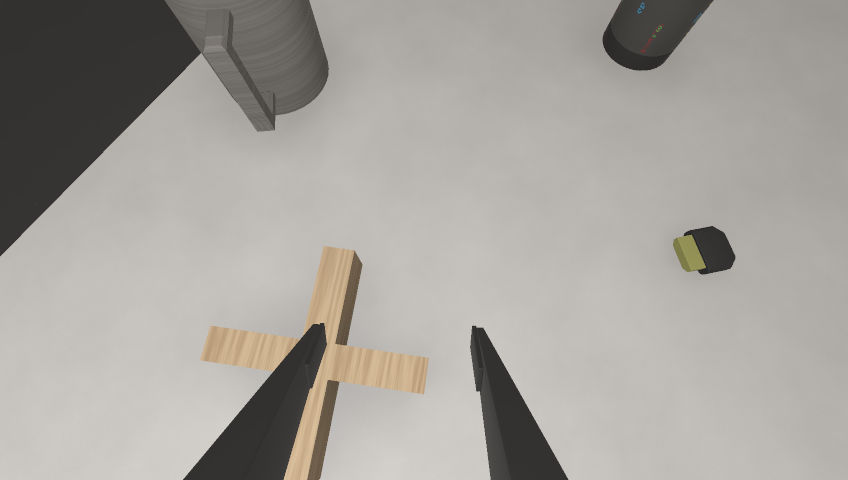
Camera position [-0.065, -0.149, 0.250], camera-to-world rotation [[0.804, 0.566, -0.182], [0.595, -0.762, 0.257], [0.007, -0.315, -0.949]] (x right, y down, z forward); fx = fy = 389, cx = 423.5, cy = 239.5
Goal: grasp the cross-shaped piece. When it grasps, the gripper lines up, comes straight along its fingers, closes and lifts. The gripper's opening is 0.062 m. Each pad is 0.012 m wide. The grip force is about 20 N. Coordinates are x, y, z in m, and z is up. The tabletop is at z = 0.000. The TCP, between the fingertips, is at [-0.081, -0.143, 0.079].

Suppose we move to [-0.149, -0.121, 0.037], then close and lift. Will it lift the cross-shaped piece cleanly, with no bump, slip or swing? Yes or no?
No

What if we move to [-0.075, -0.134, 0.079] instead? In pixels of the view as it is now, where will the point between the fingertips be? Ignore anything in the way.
[422, 325]

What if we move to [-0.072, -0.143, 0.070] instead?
[416, 347]

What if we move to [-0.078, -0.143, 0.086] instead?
[403, 337]

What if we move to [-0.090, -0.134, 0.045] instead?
[399, 314]
